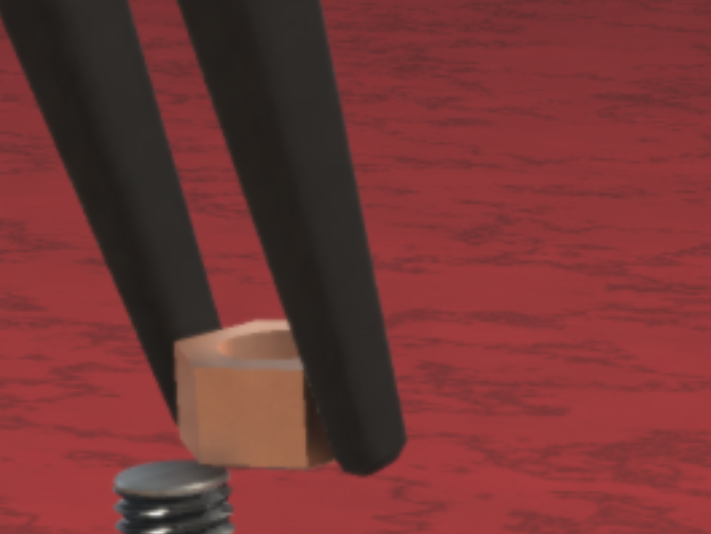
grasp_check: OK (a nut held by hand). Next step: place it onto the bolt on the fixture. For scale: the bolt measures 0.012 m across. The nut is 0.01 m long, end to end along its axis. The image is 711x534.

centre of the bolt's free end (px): (171, 473)
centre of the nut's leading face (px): (284, 443)
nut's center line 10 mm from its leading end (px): (279, 346)
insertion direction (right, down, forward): [0.09, 0.95, 0.29]
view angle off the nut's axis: 75°
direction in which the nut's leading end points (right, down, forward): [0.08, 0.95, 0.30]
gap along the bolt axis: 0 mm
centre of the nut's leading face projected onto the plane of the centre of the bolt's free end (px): (284, 447)
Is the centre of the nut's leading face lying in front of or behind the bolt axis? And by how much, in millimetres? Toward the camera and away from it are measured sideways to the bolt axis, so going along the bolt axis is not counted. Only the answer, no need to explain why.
behind, 8 mm
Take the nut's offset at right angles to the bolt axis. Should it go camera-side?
Yes.
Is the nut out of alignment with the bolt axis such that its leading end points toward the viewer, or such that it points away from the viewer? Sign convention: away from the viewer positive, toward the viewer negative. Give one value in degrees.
1
